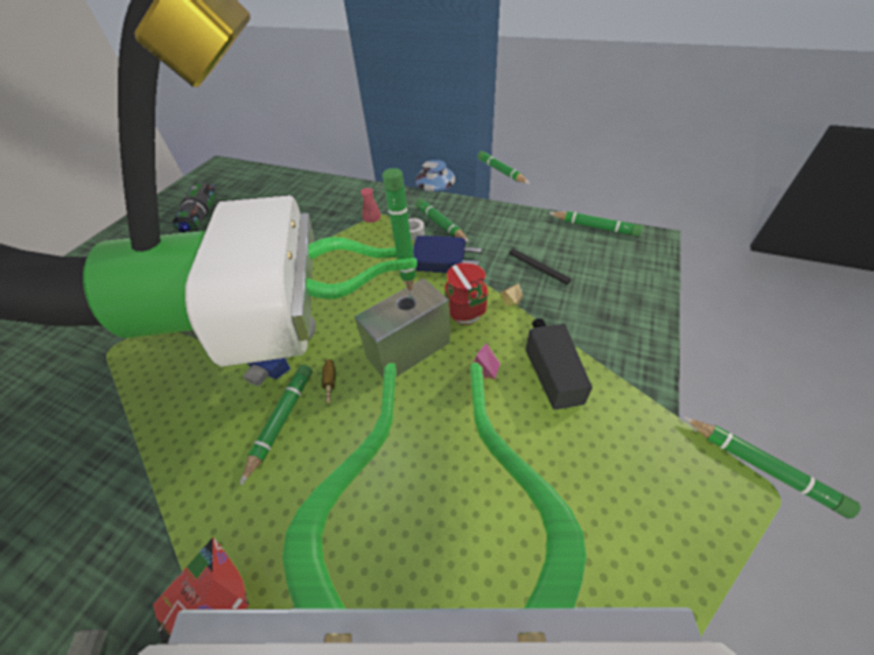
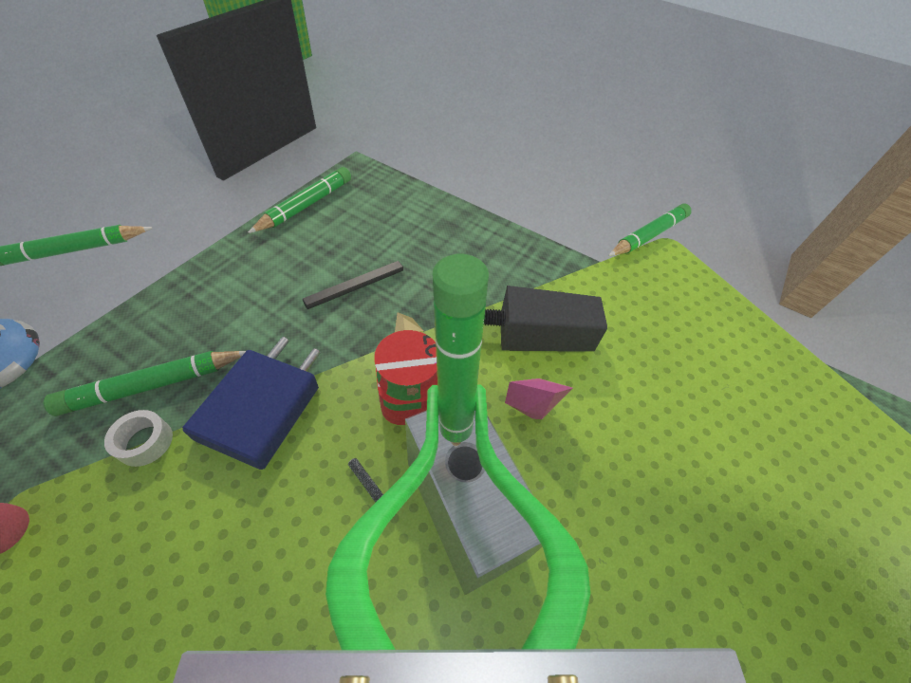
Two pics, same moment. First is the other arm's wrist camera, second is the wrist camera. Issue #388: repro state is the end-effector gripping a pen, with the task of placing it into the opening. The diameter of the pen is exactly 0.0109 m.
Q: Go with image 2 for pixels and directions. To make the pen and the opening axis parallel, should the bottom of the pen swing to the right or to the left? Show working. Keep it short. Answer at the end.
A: Bottom at (455, 445)
50 mm back along its center line: (457, 373)
If it were straight, that would be at (468, 372)
The difference has a component of 9.8 px to the left
At about 3.78 px/mm, that's 9.8 / 3.78 = 2.6 mm
Its back end leans asin(2.6 / 50) = 3° that way, so its bottom points to the right
Answer: left
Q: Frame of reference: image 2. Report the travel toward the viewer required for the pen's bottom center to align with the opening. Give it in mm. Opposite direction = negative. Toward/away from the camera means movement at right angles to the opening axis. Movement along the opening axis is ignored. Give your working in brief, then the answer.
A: Image 2: bottom at (455, 445), opening at (465, 461)
Image 1: bottom at (411, 294), opening at (406, 302)
Let g be the gap along the axis, d the offset away from image 2's camera, and s the offset to the right in image 2
s ≈ -4.6 mm
In image 2 it looks 4.4 mm out along the axis: 0.36 g + 0.93 d + 0.04 s = 4.4
In image 1 it looks 5.3 mm out along the axis: 0.7 g - 0.11 d - 0.7 s = 5.3
Solving: g = 3.5 mm, d = 3.6 mm
Answer: 3.6
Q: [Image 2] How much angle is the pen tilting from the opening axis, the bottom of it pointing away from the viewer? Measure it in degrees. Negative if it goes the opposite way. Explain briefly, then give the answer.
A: If it were straight, the pen would be seen about 23° from end-on
It's seen about 22° from end-on
Its back end leans 23 - 22 = 1° toward the viewer, so its bottom points away from the viewer
Answer: 1
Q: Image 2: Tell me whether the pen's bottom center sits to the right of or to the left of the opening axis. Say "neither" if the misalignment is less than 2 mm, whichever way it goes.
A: left
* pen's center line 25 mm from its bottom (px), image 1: (406, 265)
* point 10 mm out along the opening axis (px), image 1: (404, 292)
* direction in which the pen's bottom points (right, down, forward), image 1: [0.08, 0.70, 0.71]
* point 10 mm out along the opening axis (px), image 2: (468, 451)
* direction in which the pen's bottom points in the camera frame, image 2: [-0.01, 0.58, 0.82]
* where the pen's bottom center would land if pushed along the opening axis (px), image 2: (455, 449)
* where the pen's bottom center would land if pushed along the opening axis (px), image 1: (411, 298)
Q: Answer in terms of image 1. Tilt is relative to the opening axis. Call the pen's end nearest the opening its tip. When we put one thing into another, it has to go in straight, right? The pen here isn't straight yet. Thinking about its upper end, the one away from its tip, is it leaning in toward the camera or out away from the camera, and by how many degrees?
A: Out away from the camera, 3 degrees.
